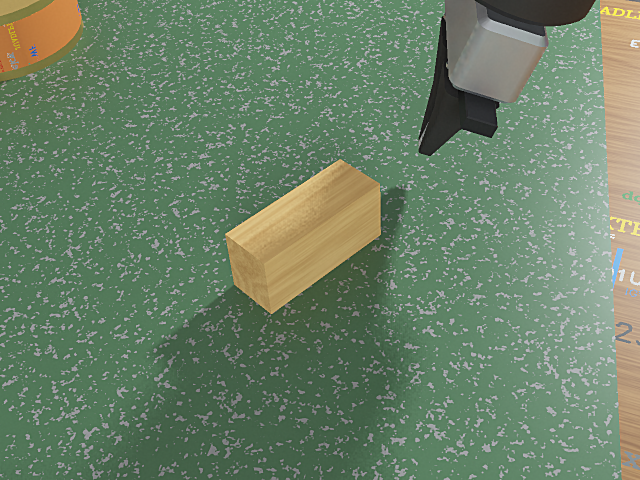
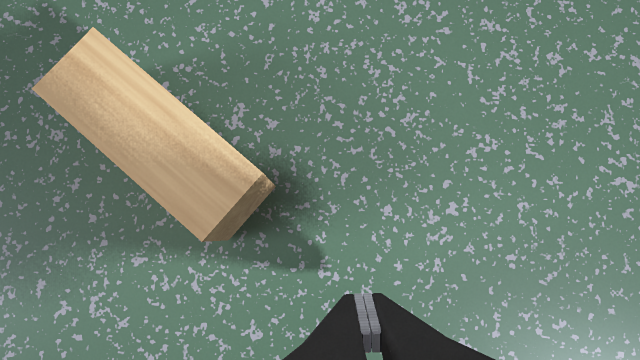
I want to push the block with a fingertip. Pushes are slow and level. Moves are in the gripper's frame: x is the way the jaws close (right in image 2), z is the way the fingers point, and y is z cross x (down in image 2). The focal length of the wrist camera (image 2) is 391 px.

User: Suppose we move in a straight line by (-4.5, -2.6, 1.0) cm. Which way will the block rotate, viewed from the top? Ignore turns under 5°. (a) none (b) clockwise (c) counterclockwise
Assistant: b
